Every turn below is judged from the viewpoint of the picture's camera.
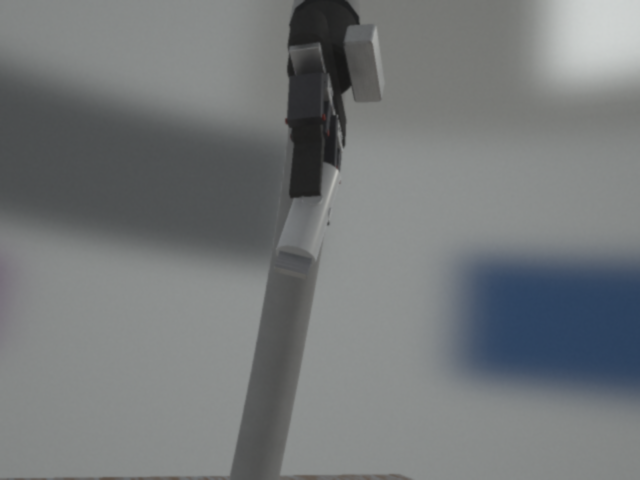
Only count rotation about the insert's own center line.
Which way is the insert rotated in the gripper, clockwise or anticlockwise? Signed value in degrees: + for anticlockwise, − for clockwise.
-14
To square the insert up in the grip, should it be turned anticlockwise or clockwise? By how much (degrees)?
Anticlockwise, 14°
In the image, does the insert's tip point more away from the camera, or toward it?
Toward
